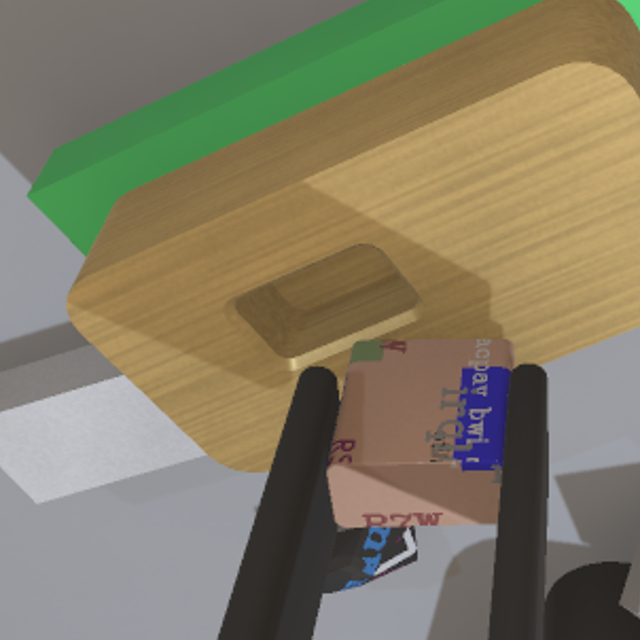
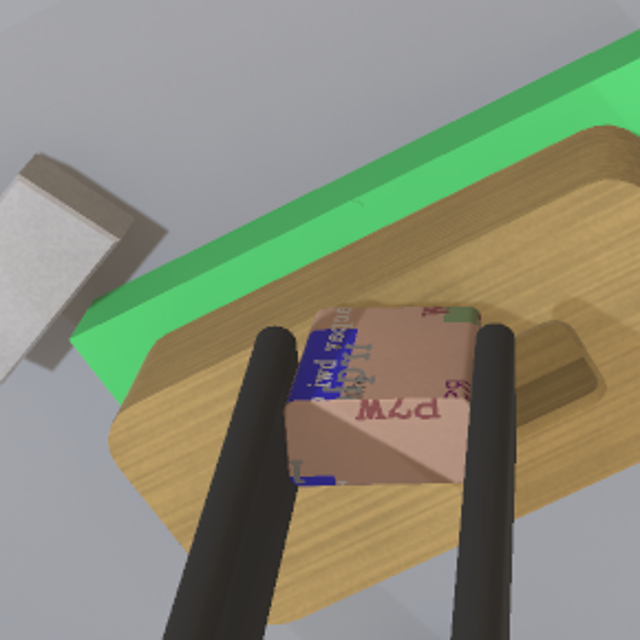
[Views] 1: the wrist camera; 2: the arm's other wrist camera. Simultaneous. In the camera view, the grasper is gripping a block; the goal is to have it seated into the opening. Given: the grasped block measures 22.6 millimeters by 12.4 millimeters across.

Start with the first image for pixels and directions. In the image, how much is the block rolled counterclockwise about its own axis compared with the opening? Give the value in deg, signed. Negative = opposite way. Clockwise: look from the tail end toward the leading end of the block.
-28
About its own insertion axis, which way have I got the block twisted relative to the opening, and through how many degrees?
Clockwise, through 28 degrees.
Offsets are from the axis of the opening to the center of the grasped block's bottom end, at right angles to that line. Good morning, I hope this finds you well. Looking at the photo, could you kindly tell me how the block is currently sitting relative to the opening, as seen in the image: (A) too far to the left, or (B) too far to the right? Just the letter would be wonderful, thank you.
B
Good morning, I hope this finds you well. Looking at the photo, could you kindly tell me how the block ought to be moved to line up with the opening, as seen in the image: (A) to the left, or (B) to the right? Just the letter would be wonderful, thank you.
A
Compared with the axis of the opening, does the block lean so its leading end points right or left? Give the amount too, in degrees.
0°
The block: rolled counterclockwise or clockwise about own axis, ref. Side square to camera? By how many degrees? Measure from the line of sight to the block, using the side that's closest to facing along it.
counterclockwise, 9°
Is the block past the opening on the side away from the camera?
Yes
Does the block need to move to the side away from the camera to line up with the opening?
No
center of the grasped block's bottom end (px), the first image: [435, 369]
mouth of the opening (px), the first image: [324, 309]
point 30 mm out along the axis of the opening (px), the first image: [281, 479]
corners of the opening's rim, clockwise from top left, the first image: [226, 308], [369, 246], [421, 310], [282, 368]
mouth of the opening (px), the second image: [509, 392]
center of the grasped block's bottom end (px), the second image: [399, 346]
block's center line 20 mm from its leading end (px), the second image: [382, 432]
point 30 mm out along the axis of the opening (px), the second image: [502, 533]
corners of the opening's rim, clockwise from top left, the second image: [415, 391], [560, 323], [602, 392], [460, 459]
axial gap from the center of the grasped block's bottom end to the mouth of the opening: 2.5 mm
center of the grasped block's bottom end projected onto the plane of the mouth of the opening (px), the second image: [401, 336]
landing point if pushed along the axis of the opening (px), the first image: [437, 357]
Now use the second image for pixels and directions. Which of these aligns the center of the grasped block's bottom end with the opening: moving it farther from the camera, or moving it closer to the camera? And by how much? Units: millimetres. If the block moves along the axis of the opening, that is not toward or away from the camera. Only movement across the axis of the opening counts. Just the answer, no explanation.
farther, 7.6 mm
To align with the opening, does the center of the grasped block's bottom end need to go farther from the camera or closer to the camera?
farther
